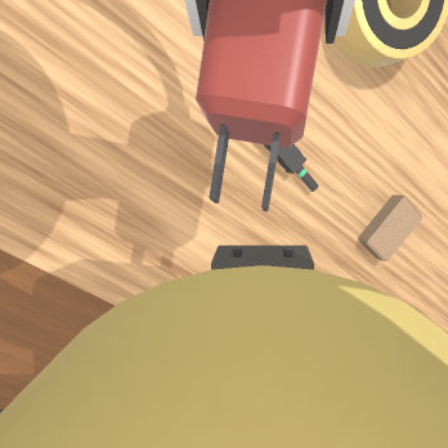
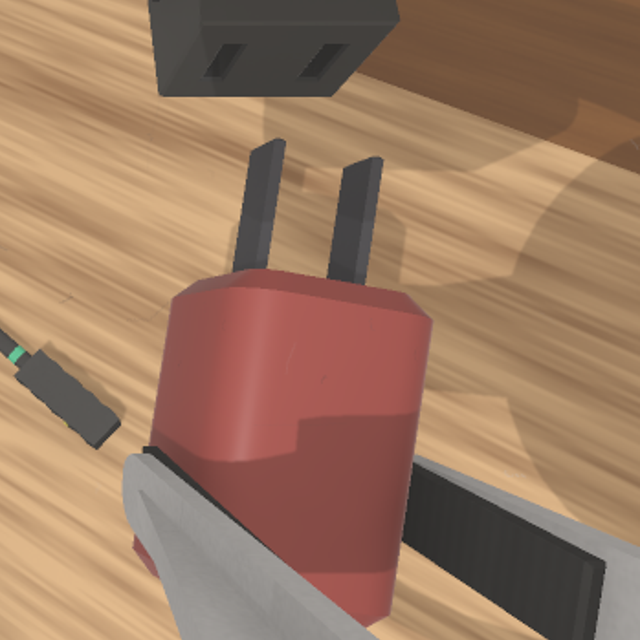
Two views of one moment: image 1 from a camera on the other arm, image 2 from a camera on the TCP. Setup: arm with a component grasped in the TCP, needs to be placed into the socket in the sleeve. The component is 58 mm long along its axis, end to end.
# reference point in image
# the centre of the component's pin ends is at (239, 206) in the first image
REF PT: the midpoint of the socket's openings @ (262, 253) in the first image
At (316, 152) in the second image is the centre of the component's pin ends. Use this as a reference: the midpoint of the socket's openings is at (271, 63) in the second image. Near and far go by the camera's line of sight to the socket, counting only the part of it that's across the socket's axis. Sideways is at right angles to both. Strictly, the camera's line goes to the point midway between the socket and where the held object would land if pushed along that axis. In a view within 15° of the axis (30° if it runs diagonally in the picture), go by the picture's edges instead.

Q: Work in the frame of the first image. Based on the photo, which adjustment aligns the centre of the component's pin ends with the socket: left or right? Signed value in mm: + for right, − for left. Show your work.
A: Tip at (239, 206), socket at (262, 253)
Gap along the axis ≈ 10.9 mm
Pushed straight in, it lands at (240, 249)
Its miss has a component of 22.4 px left
Scale that way ≈ 3.97 px/mm
Offset = 22.4 / 3.97 = 5.6 mm
=> 5.6
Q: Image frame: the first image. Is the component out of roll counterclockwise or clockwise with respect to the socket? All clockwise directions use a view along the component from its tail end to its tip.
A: clockwise
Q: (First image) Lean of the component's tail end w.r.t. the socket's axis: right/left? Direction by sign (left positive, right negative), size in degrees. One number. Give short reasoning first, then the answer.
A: Tip at (239, 206)
30 mm back along its center line: (259, 79)
If it were straight, that would be at (236, 67)
The difference has a component of 22.9 px right
At about 4.37 px/mm, that's 22.9 / 4.37 = 5.2 mm
Its tail end leans asin(5.2 / 30) = 10° that way, so its tip points left
=> -10
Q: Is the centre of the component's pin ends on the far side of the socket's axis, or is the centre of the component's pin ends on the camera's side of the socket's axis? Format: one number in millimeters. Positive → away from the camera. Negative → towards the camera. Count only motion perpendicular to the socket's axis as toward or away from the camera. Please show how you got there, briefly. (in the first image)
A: The first image: tip at (239, 206), socket at (262, 253)
The second image: tip at (316, 152), socket at (271, 63)
Let g be the gap along the axis, d the offset away from the first image's camera, and s the offset to the right in the first image
s ≈ -5.6 mm
In the first image it looks 11.5 mm out along the axis: 0.97 g + 0.26 d + 0.01 s = 11.5
In the second image it looks 3.3 mm across the axis (right is positive): -0.45 d - 0.89 s = 3.3
Solving: g = 10.9 mm, d = 3.7 mm
=> 3.7
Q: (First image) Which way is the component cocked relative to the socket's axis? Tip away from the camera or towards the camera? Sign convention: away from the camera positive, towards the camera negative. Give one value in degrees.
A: -15
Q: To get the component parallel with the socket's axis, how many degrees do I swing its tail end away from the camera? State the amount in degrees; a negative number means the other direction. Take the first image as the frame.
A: -15
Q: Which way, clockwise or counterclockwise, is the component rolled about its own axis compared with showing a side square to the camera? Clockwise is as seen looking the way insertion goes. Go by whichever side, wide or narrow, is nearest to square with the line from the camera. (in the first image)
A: clockwise
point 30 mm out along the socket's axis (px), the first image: (262, 121)
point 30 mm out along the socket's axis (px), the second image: (307, 280)
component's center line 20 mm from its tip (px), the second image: (292, 304)
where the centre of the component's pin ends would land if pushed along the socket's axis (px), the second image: (303, 79)
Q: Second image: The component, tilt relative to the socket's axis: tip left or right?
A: right
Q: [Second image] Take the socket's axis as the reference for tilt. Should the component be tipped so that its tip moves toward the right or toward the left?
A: Its tip should move toward the left.
